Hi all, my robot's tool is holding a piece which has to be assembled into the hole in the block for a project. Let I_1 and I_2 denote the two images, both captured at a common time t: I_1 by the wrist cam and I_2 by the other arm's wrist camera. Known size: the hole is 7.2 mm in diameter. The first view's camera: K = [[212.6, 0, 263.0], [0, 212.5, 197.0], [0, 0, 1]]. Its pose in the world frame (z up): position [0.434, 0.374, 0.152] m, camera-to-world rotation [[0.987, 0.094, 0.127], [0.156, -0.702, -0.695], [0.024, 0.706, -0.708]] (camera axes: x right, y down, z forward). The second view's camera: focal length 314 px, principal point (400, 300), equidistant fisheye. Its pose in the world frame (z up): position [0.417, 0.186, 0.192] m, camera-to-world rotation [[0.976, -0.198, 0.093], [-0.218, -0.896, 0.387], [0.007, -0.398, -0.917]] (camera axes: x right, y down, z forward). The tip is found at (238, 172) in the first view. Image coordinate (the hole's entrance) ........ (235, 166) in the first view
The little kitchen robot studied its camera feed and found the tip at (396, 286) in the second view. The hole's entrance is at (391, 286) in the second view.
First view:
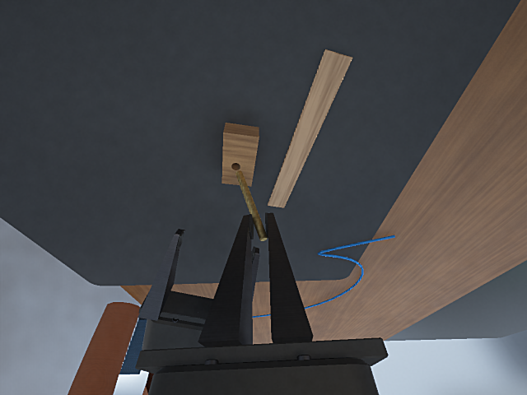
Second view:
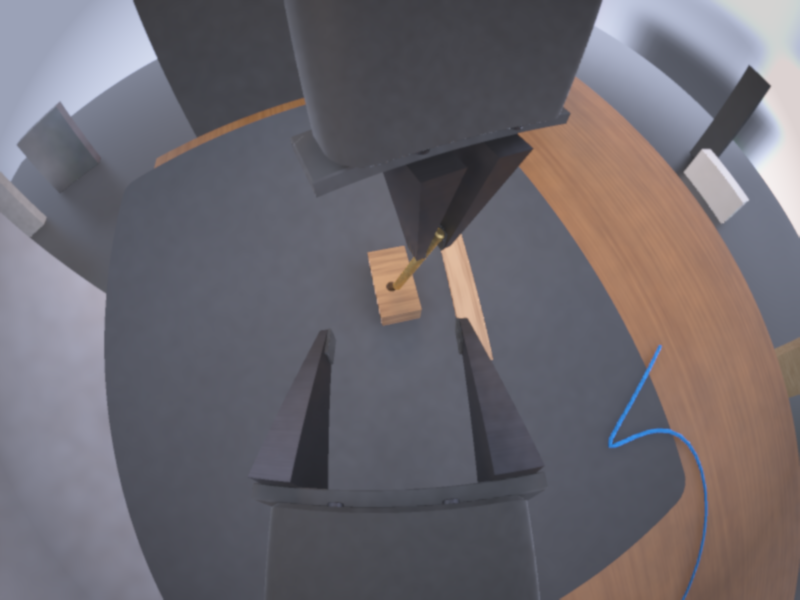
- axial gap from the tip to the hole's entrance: 3.7 mm
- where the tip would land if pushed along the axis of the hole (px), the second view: (396, 289)
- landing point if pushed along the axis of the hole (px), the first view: (238, 169)
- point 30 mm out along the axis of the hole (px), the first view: (233, 192)
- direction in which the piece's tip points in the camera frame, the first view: [-0.33, -0.75, 0.58]

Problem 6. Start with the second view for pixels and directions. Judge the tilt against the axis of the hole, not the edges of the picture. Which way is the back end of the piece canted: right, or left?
It's canted right.

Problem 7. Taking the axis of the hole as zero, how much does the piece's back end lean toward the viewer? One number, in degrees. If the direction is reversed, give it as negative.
1

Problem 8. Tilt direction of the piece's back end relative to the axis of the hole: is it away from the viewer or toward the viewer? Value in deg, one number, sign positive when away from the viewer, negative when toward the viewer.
-1

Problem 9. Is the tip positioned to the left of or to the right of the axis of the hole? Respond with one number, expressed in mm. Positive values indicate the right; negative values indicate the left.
3.0

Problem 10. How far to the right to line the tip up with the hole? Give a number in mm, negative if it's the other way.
-3.0
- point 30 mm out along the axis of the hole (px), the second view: (390, 262)
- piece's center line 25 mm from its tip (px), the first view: (247, 196)

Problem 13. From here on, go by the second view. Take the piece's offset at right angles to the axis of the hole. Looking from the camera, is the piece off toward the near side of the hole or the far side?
Near side

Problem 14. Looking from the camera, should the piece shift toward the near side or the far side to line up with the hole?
Far side

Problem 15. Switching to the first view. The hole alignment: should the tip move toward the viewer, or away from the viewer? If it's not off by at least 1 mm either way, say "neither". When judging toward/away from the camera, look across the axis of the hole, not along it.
toward
